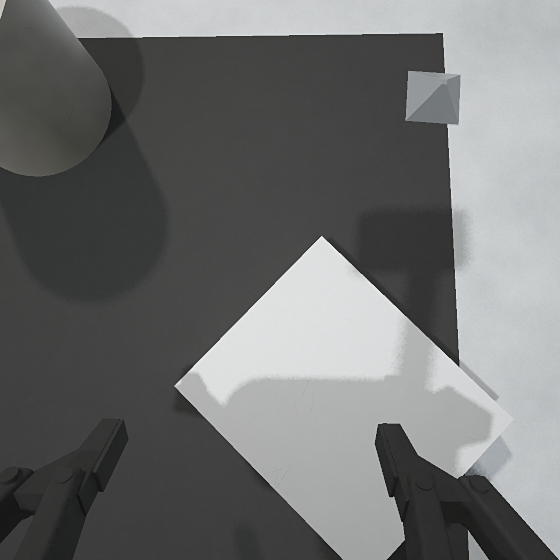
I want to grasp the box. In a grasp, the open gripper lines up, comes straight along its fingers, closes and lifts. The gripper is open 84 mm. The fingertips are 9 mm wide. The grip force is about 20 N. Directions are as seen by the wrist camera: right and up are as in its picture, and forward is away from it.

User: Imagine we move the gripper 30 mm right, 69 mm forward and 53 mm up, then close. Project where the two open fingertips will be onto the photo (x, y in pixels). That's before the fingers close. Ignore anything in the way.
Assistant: [238, 274] and [396, 276]

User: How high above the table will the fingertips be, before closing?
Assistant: 8 mm

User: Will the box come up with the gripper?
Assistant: No

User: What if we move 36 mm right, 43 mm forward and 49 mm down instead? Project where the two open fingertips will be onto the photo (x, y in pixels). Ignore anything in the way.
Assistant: [245, 496] and [429, 499]

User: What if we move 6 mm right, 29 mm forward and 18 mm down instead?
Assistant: [170, 442] and [370, 446]

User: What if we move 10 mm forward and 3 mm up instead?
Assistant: [138, 408] and [368, 412]

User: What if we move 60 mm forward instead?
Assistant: [177, 379] and [343, 381]
